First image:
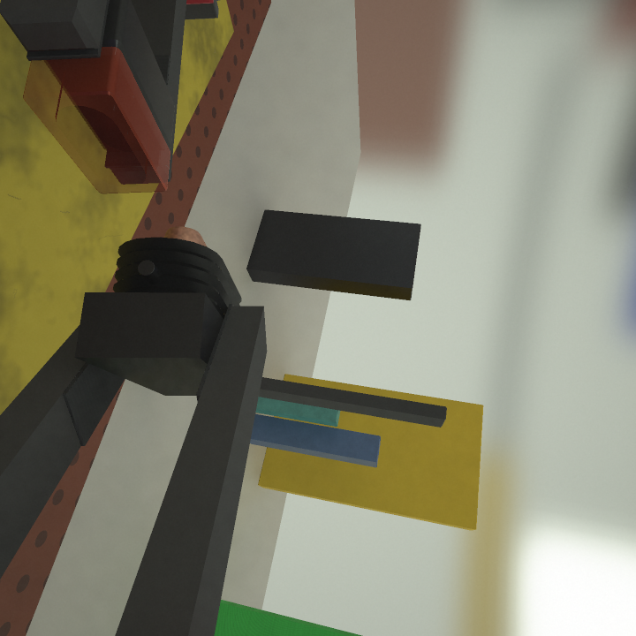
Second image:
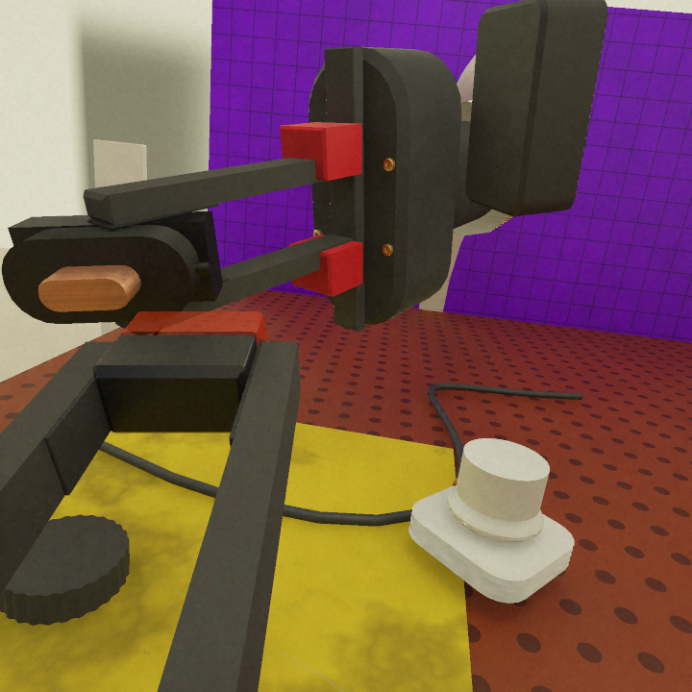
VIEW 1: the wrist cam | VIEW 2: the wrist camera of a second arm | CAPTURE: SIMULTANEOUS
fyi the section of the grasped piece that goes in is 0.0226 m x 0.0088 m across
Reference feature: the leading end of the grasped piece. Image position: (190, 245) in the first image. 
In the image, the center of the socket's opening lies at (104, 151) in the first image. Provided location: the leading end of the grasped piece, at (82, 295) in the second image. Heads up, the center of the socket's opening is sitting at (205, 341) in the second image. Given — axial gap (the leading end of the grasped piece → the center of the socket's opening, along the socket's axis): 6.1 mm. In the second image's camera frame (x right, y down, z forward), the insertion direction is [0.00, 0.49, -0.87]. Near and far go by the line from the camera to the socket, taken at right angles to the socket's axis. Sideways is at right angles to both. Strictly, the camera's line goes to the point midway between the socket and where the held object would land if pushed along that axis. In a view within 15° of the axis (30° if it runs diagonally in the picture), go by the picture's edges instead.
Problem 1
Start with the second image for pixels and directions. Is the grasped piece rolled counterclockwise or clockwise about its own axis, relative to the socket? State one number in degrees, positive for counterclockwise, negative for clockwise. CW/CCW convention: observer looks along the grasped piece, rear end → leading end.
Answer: -1

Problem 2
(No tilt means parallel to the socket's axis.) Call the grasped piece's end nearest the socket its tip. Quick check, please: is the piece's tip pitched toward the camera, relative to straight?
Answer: Yes

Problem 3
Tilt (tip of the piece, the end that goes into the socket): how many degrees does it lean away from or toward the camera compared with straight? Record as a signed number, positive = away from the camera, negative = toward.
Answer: -3°

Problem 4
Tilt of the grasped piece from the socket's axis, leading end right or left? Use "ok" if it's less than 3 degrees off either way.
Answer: ok

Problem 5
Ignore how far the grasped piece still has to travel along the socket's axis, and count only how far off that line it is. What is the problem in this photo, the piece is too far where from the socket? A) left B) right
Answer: A
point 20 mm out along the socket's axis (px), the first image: (92, 234)
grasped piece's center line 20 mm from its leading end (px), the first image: (184, 316)
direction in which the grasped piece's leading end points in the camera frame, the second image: [0.04, 0.46, -0.88]
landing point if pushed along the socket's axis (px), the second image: (71, 305)
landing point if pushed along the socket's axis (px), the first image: (192, 225)

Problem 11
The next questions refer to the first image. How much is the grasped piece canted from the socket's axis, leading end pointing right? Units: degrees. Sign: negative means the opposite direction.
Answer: 1
